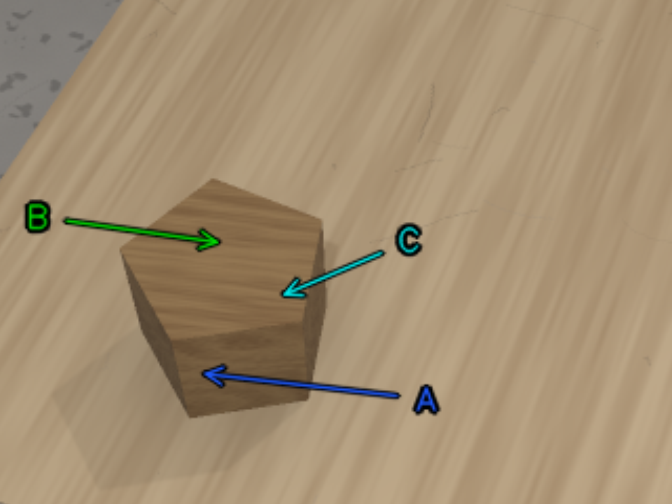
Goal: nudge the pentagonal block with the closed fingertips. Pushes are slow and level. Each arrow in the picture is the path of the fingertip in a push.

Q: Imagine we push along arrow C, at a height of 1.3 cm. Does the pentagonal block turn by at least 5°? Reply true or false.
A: false
